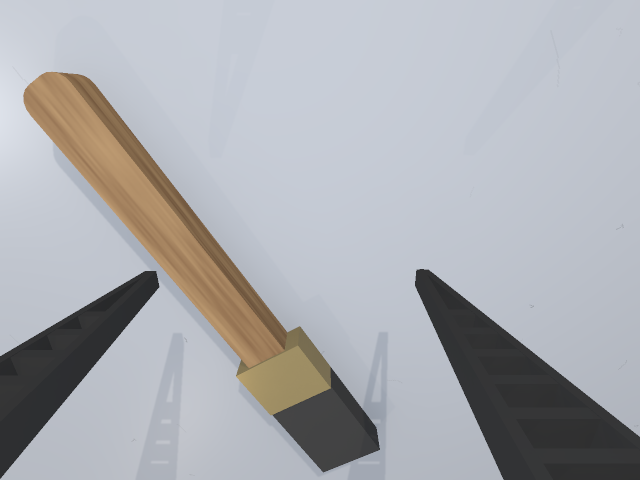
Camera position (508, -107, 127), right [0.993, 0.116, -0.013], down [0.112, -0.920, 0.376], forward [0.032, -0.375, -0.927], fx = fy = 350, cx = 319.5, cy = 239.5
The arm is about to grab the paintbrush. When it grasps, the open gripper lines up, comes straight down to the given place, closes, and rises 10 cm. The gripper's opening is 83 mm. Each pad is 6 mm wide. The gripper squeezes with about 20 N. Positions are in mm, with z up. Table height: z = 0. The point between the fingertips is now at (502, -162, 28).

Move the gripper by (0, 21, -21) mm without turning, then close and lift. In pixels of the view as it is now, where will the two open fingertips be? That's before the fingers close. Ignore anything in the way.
(180, 199) and (414, 197)

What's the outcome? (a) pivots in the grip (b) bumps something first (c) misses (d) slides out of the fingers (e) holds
b
